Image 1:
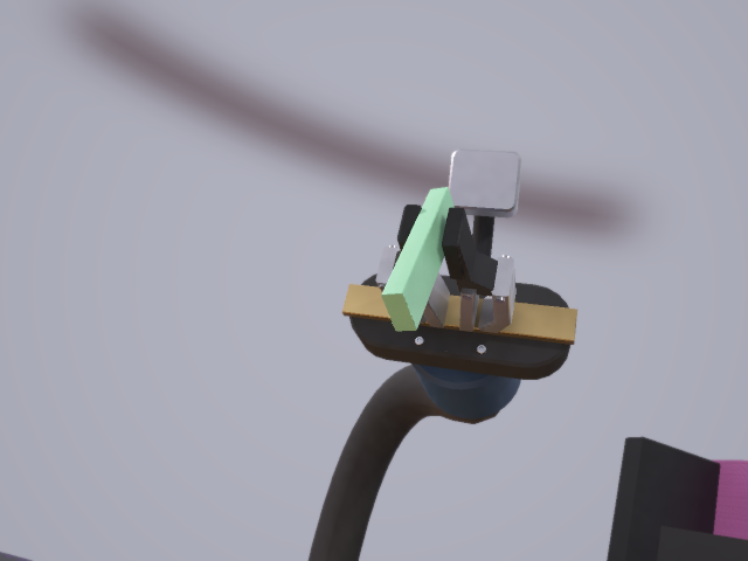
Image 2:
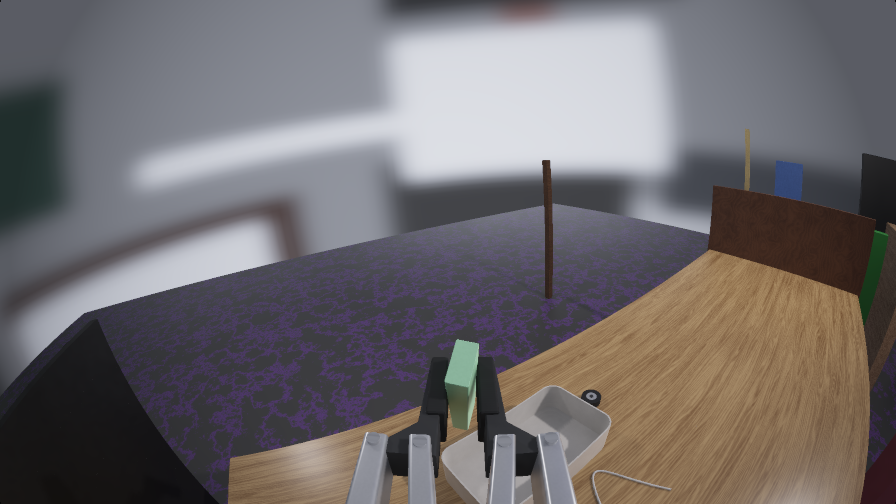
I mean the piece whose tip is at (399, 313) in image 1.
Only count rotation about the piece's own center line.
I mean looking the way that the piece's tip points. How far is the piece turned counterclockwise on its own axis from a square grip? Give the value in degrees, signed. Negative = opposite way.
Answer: -13.4
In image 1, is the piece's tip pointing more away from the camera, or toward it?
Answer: Toward
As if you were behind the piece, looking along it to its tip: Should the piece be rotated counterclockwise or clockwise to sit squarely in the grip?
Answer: Counterclockwise
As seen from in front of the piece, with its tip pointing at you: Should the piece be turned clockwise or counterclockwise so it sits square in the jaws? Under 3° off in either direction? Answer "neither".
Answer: Clockwise
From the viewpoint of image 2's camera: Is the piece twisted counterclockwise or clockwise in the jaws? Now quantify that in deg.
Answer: 13.4° clockwise
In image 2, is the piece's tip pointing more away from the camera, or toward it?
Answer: Away
